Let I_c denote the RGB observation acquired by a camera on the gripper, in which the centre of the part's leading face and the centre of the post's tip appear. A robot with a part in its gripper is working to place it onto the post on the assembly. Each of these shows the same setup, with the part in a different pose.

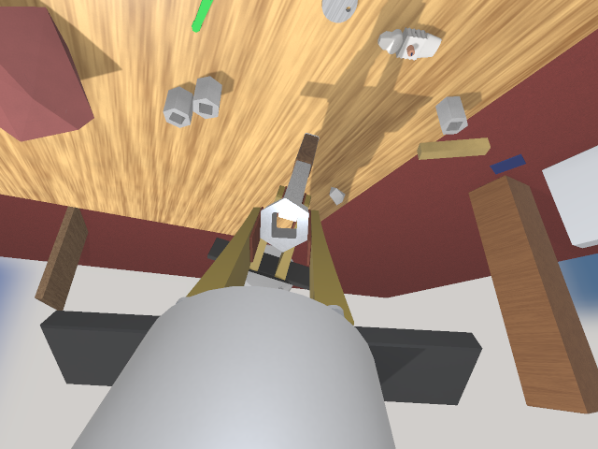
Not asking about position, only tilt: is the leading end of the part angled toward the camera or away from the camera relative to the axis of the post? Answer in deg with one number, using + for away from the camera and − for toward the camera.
27.5
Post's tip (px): (289, 211)
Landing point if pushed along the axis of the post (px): (290, 206)
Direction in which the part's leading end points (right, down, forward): [0.01, -0.15, 0.99]

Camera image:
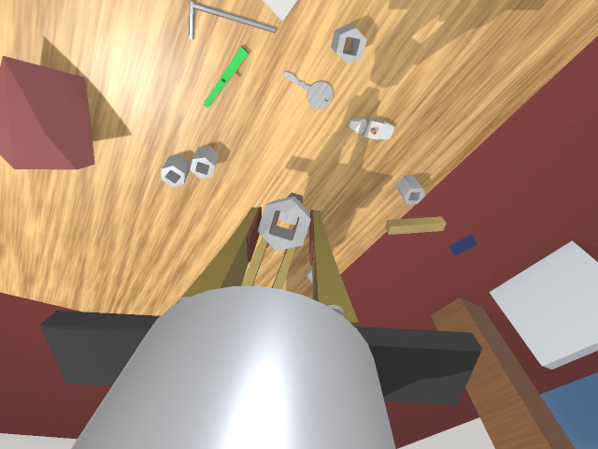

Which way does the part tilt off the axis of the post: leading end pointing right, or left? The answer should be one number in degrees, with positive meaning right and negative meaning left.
0.4

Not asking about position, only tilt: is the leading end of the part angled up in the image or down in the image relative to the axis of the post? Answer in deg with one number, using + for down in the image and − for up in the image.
0.1
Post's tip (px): (289, 214)
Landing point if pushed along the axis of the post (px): (289, 214)
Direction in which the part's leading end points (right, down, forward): [0.02, -0.15, 0.99]

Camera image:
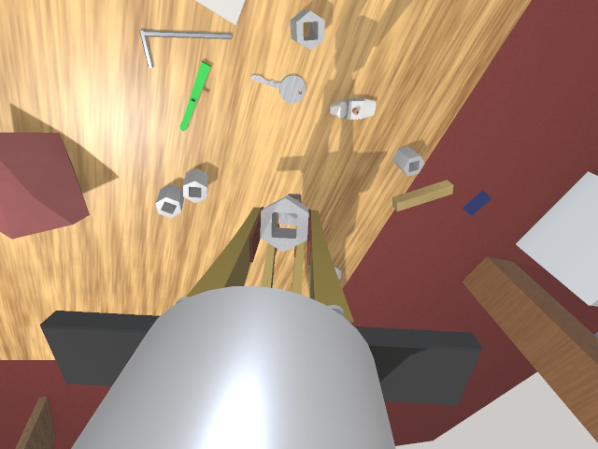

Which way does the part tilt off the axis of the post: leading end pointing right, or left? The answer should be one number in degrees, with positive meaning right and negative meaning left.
0.0

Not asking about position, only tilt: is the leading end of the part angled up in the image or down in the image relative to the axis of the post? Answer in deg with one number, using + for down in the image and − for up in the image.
0.0
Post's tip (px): (288, 215)
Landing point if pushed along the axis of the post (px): (288, 215)
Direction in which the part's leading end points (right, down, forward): [0.01, -0.15, 0.99]

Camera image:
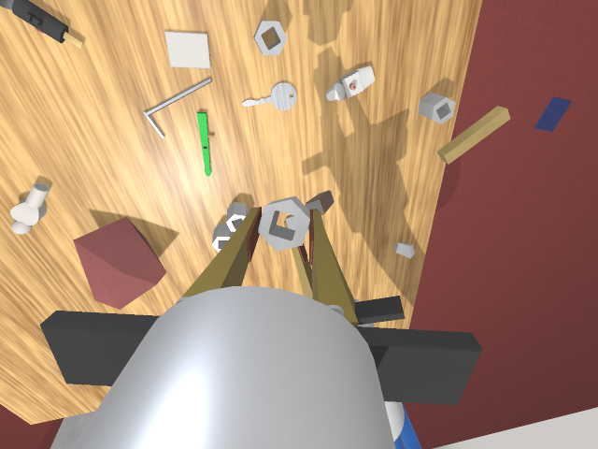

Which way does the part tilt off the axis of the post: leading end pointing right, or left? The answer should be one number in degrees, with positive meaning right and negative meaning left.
-10.1

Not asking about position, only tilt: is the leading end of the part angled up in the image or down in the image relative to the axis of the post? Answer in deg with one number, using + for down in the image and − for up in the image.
4.1
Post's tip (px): (296, 225)
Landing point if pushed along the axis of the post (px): (294, 213)
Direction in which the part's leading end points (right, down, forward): [0.06, -0.16, 0.99]

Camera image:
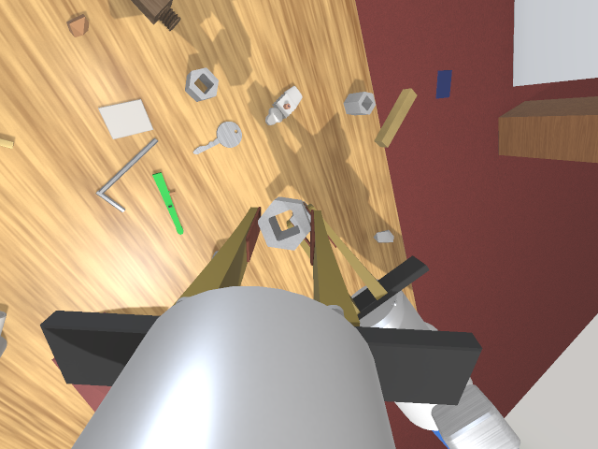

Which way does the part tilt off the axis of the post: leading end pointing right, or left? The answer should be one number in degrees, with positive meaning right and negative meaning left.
-0.1

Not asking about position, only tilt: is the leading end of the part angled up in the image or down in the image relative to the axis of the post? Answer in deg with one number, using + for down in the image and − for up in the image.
-2.9
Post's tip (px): (302, 220)
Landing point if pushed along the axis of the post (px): (288, 215)
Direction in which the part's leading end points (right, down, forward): [0.01, -0.15, 0.99]

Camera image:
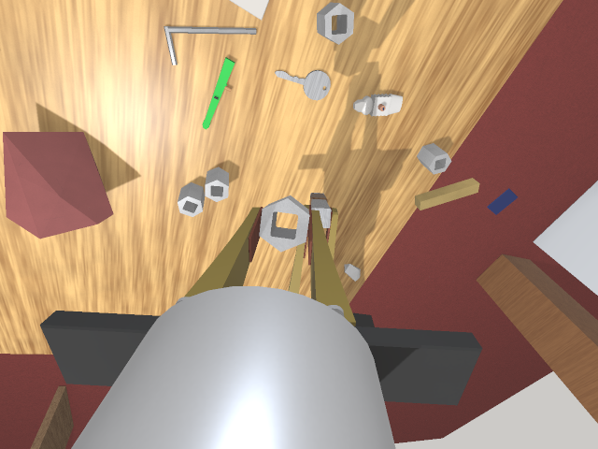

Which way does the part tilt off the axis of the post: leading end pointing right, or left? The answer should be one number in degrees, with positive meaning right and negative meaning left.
-1.9

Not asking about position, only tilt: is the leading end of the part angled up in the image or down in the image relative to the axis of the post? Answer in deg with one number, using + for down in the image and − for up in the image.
0.9
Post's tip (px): (320, 218)
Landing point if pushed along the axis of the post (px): (288, 216)
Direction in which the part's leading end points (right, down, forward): [0.01, -0.15, 0.99]

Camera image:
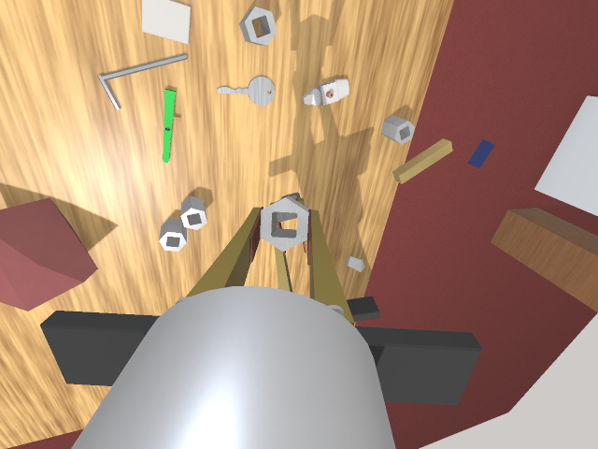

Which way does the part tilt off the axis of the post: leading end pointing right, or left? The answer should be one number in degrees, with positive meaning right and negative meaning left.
0.0

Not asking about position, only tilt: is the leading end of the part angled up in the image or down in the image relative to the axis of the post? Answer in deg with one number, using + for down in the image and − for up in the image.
0.0
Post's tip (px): (285, 210)
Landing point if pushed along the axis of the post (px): (287, 218)
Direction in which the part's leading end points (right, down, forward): [0.02, -0.13, 0.99]

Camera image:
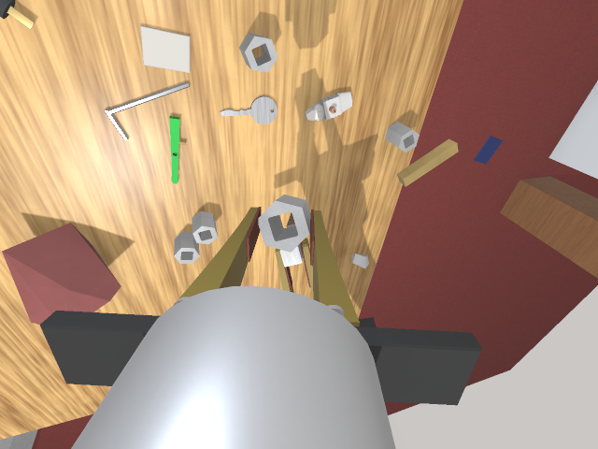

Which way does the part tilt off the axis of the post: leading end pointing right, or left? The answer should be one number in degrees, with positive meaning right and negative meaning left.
3.8

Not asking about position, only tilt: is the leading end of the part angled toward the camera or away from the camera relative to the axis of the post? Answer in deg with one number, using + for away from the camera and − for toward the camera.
0.9
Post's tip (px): (291, 256)
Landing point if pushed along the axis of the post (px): (291, 213)
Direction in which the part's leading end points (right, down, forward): [0.10, -0.21, 0.97]
